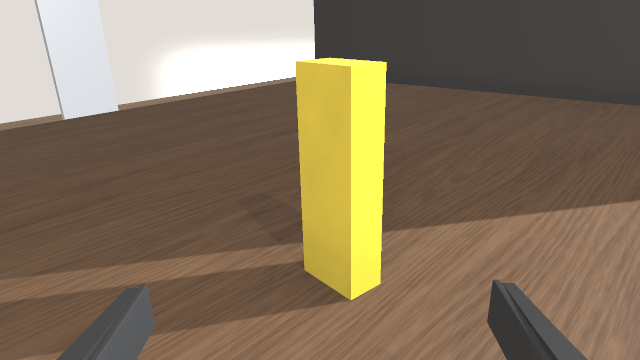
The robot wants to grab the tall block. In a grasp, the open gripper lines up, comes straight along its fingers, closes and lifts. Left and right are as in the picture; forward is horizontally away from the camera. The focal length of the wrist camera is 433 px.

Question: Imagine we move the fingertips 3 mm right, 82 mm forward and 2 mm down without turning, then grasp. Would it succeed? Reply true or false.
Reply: false

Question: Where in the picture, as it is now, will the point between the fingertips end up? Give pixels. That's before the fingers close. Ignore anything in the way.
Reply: (326, 189)

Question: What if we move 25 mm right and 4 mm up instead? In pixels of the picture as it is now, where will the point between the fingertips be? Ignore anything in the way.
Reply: (415, 288)

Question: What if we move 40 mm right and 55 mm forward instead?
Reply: (425, 209)

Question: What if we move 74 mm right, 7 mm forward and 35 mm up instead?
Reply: (620, 156)

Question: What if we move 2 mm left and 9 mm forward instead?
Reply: (313, 283)

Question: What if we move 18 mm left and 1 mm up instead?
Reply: (249, 301)

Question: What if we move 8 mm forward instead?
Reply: (319, 285)

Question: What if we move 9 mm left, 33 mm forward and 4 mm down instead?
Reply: (292, 253)

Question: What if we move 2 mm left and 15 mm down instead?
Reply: (312, 348)
